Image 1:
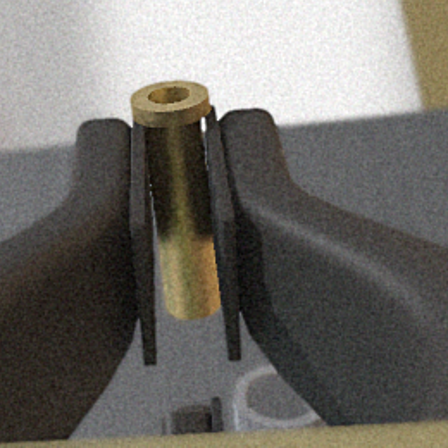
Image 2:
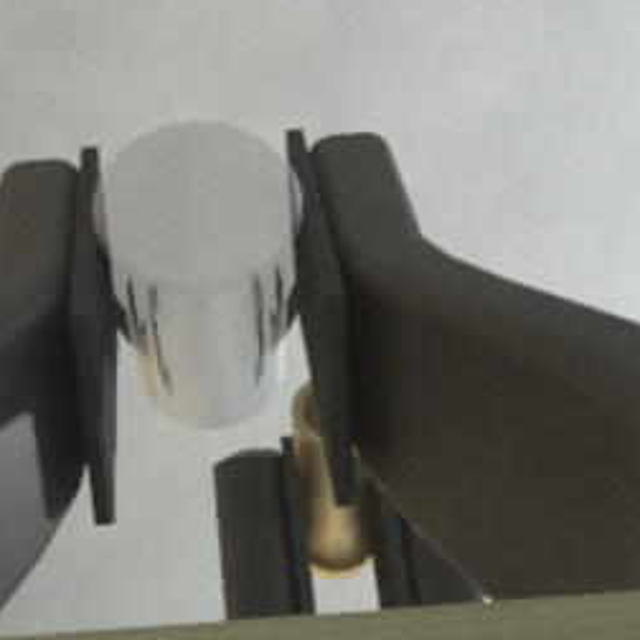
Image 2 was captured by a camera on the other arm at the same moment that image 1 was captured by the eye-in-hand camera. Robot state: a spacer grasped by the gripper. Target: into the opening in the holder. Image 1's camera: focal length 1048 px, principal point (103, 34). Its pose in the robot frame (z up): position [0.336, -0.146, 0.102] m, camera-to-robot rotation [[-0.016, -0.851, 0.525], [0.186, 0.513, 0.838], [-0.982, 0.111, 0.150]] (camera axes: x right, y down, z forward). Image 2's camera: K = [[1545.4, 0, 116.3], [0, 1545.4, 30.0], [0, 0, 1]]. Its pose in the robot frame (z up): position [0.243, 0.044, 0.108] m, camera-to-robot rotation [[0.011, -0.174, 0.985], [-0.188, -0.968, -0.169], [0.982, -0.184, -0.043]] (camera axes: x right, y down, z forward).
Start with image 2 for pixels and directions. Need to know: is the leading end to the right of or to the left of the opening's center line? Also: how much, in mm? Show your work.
Leading end at (329, 410), opening at (211, 362)
Gap along the axis ≈ 13.3 mm
Pushed straight in, it lands at (331, 337)
Its miss has a component of 121.0 px to the right
Scale that way ≈ 11.92 px/mm
Offset = 121.0 / 11.92 = 10.2 mm
So: 10.2 mm right
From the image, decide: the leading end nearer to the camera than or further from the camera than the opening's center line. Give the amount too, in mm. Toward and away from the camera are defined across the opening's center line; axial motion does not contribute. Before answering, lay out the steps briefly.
Image 2: leading end at (329, 410), opening at (211, 362)
Image 1: leading end at (193, 303), opening at (281, 395)
Let g be the gap along the axis, d the offset away from image 2's camera, and s the offset to the right in image 2
s ≈ 10.1 mm
In image 2 it looks 5.1 mm out along the axis: 0.48 g - 0.88 d + 0.07 s = 5.1
In image 1 it looks 10.7 mm out along the axis: 0.78 g + 0.61 d - 0.11 s = 10.7
Solving: g = 13.4 mm, d = 2.3 mm
So: 2.3 mm further
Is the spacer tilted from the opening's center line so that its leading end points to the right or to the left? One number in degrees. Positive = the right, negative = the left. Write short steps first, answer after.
Leading end at (329, 410)
20 mm back along its center line: (333, 502)
If it were straight, that would be at (326, 502)
The difference has a component of 7.3 px to the right
At about 10.01 px/mm, that's 7.3 / 10.01 = 0.7 mm
Its back end leans asin(0.7 / 20) = 2° that way, so its leading end points to the left
So: -2
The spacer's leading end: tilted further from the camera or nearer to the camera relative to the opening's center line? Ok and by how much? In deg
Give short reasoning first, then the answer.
Leading end at (329, 410)
20 mm back along its center line: (333, 502)
If it were straight, that would be at (326, 502)
The difference has a component of 0.3 px further from the camera
At about 9.53 px/mm, that's 0.3 / 9.53 = 0.0 mm
Its back end leans asin(0.0 / 20) = 0° that way
So: 0°
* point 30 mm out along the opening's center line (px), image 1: (272, 183)
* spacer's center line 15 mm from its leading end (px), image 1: (181, 197)
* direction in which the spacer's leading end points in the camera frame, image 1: [0.13, 0.94, 0.32]
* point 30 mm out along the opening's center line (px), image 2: (224, 510)
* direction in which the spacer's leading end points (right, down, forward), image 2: [-0.13, -0.65, -0.75]
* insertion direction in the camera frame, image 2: [-0.09, -0.65, -0.75]
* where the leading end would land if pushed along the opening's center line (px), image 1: (199, 392)
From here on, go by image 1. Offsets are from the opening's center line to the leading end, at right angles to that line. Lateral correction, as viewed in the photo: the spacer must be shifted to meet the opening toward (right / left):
Right
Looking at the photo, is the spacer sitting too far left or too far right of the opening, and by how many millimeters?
Too far left, 10.4 mm
